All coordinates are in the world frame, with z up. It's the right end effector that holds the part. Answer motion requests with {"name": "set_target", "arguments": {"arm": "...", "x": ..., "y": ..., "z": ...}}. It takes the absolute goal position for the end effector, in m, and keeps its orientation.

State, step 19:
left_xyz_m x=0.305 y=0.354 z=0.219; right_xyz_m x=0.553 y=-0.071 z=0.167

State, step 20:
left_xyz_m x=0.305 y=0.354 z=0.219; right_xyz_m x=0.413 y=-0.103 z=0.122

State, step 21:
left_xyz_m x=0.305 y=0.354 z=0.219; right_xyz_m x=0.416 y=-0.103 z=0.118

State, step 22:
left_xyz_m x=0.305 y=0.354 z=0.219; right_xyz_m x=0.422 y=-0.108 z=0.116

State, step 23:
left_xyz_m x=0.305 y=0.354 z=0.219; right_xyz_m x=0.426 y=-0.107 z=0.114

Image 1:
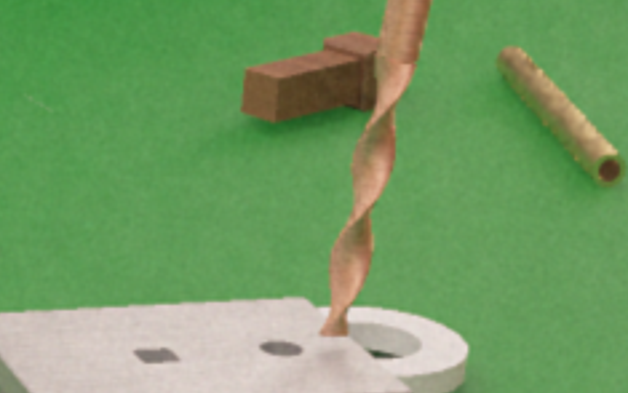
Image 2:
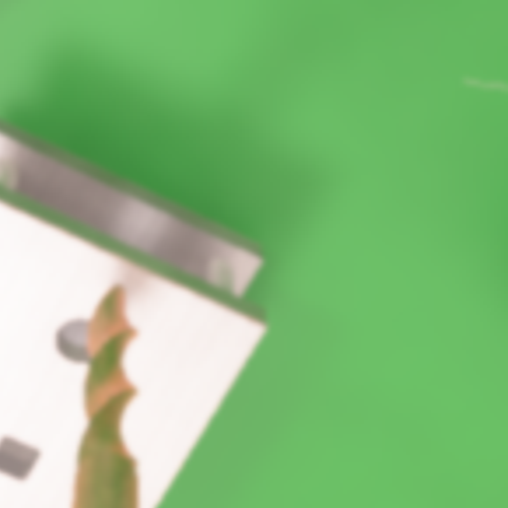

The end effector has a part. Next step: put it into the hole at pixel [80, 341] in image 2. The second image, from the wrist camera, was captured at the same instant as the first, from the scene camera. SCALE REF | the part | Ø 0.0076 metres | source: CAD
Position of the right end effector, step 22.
x=0.422 y=-0.108 z=0.116
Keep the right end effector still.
{"name": "set_target", "arguments": {"arm": "right", "x": 0.426, "y": -0.107, "z": 0.114}}
